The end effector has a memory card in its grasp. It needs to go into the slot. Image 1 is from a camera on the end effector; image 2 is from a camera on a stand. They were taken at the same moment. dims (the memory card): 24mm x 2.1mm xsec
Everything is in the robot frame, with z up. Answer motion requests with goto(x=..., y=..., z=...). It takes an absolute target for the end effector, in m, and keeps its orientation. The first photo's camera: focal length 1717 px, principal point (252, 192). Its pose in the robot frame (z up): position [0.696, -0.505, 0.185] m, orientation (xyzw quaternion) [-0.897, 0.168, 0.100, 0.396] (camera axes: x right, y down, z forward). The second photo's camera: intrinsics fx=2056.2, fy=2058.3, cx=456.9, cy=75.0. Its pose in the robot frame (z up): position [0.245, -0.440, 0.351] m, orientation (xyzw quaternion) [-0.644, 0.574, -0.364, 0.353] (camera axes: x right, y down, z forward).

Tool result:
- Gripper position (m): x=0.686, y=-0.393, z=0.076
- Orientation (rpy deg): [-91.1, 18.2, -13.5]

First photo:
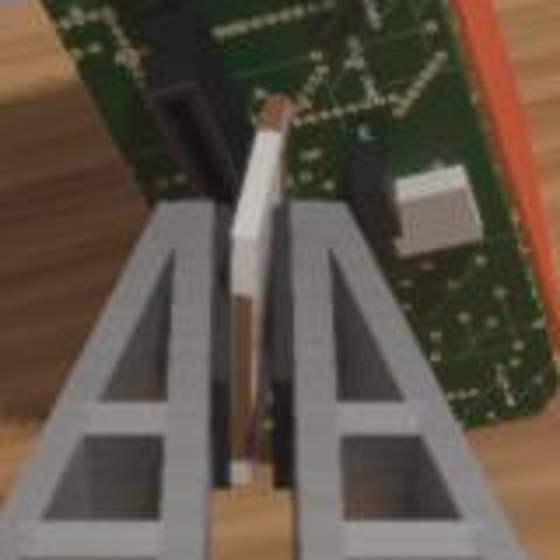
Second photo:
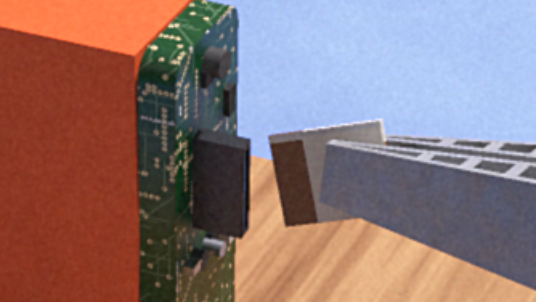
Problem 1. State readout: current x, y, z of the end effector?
x=0.686, y=-0.393, z=0.076

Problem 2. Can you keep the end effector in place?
goto(x=0.686, y=-0.393, z=0.076)
